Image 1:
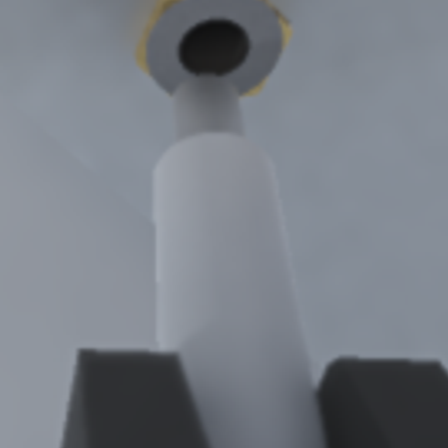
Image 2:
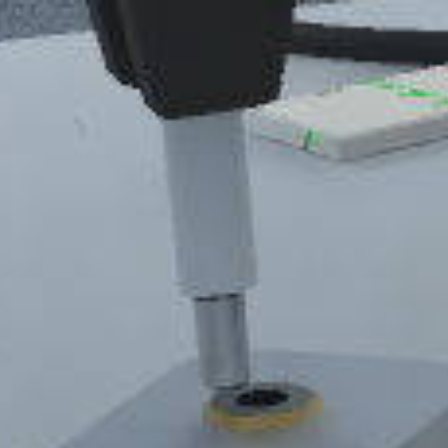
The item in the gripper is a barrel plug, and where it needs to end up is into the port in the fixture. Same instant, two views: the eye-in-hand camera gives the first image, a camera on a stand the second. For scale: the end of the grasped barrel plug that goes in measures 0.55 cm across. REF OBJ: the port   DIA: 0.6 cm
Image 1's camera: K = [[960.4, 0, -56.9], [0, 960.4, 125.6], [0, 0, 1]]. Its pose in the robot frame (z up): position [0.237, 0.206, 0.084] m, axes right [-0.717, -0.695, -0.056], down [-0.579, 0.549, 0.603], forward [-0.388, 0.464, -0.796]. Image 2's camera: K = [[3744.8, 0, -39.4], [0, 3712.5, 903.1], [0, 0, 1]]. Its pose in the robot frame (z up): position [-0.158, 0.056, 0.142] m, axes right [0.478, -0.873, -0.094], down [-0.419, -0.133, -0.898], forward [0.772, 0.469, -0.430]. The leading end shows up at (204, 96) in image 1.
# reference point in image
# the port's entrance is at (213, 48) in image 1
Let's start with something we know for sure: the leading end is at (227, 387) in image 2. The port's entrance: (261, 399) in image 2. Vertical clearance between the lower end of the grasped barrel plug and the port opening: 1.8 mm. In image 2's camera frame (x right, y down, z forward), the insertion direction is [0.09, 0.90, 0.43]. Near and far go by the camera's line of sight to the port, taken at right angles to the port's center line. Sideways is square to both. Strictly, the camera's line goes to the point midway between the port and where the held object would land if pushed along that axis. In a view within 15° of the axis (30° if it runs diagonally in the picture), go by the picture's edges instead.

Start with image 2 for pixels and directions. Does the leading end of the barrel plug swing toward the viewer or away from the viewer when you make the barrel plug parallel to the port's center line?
Away

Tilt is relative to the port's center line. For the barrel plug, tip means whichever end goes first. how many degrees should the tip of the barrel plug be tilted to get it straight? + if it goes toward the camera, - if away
-5.5°

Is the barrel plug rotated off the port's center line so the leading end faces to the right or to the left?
Right

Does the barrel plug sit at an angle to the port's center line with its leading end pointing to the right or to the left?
Right

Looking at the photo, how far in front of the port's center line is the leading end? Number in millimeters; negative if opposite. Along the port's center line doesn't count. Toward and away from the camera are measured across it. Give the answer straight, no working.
0.7

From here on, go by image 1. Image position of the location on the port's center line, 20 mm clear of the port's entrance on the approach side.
(263, 208)

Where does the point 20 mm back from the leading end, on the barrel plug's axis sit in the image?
(222, 263)

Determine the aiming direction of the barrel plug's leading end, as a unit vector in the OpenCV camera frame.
[0.16, -0.59, 0.79]

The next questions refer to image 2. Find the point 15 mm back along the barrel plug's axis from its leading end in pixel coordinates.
(214, 250)

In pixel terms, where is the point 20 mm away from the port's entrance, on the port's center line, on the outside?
(250, 219)

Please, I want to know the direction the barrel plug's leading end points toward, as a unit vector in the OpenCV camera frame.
[0.12, 0.93, 0.34]

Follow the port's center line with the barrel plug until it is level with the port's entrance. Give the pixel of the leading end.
(228, 403)

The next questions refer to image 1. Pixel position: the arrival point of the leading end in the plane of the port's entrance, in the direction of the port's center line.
(201, 84)

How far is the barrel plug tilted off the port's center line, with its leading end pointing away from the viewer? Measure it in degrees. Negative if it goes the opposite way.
2.4

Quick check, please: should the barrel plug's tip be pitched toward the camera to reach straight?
Yes
